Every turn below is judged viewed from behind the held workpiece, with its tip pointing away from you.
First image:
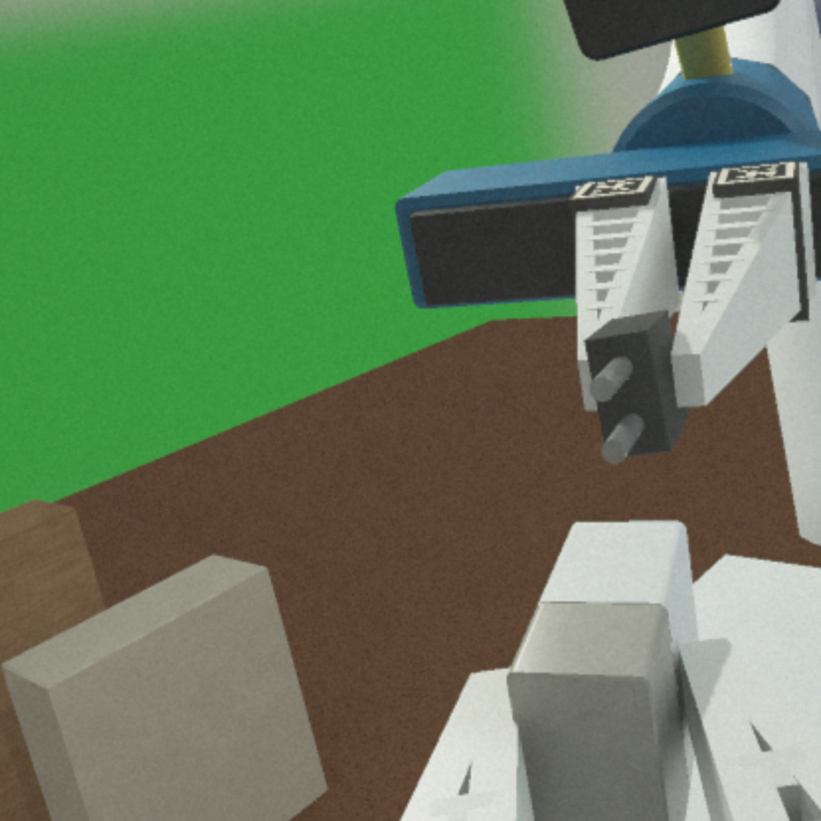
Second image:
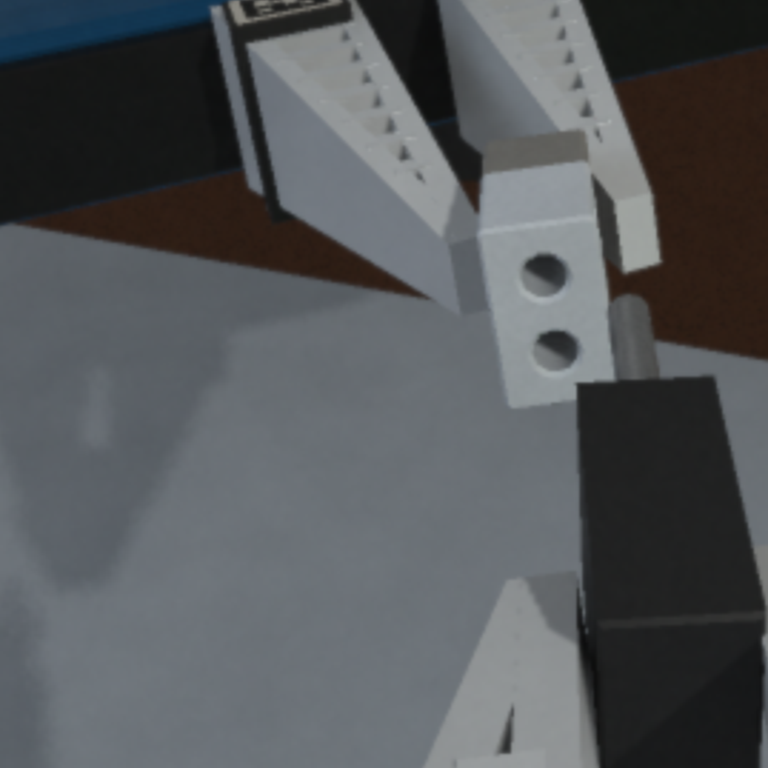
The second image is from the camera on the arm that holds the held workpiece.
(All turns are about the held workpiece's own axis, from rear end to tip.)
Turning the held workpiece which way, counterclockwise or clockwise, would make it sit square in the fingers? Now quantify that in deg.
counterclockwise, 6°
